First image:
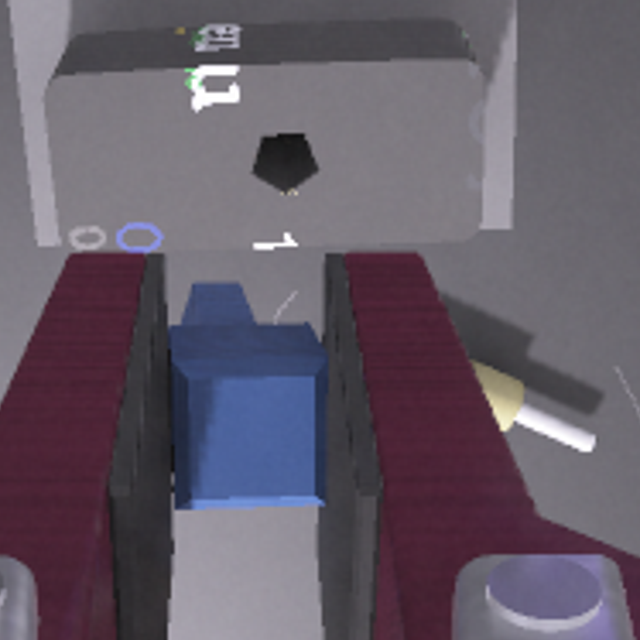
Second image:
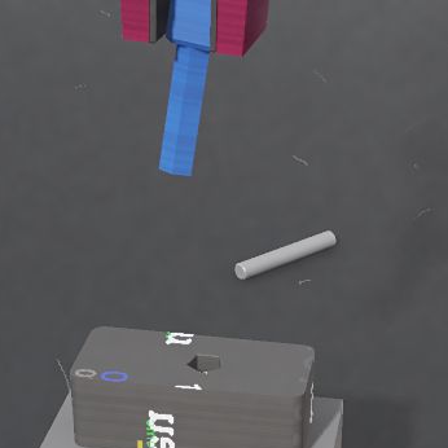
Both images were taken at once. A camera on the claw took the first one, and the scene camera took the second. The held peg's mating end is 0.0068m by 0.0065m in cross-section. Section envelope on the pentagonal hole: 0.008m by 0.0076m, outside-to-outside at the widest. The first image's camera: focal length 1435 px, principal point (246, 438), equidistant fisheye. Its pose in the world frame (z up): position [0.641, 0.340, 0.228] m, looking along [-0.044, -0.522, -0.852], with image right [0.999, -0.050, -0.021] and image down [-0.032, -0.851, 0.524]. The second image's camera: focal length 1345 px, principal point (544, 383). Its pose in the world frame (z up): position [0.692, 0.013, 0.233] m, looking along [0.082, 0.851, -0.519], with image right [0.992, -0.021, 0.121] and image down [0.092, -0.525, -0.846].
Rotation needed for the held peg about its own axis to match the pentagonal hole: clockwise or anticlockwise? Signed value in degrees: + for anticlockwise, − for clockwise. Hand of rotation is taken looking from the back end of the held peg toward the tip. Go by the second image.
3
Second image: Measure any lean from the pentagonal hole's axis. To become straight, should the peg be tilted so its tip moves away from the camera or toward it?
It should be tilted so its tip moves away from the camera.
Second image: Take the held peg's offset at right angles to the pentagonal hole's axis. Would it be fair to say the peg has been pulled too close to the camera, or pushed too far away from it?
pushed
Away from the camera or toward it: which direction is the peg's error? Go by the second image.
Away from the camera.
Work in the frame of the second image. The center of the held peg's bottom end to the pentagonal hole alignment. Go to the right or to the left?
Right
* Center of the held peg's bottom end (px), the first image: (216, 314)
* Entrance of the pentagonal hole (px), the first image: (284, 161)
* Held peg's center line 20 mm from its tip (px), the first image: (231, 367)
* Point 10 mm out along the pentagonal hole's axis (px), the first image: (285, 192)
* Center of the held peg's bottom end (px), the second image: (176, 171)
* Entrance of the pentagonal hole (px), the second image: (205, 362)
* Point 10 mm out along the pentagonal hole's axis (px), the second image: (204, 325)
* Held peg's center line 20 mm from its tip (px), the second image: (190, 78)
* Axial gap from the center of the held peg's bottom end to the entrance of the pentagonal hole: 45.5 mm
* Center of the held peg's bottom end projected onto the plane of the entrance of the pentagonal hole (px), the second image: (180, 354)
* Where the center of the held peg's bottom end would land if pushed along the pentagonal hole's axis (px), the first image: (231, 142)
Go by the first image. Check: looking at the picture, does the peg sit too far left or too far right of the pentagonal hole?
Too far left
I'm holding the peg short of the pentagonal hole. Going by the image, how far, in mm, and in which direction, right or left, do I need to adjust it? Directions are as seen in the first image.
6.4 mm, right
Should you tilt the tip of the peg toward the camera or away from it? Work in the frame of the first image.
toward
